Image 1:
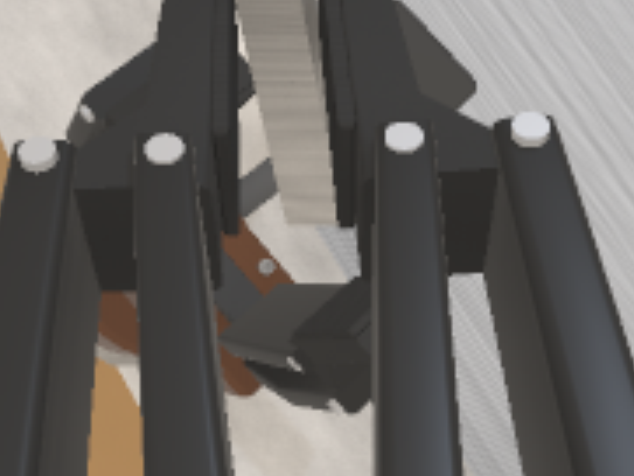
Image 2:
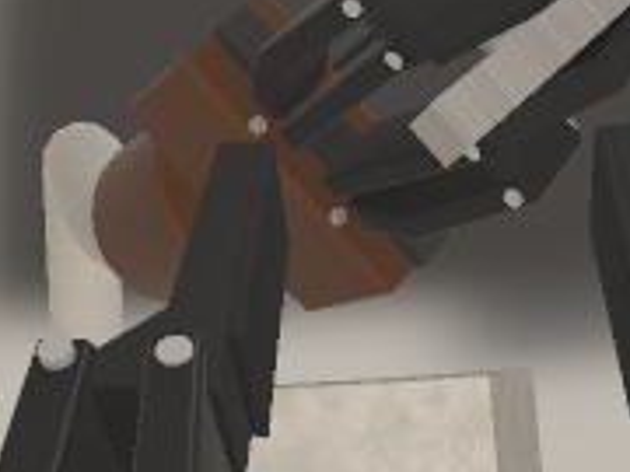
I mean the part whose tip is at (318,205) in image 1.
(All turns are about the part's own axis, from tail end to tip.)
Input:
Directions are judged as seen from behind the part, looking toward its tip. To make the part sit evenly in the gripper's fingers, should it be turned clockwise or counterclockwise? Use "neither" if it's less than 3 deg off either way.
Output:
Counterclockwise
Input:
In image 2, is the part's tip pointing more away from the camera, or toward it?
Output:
Toward
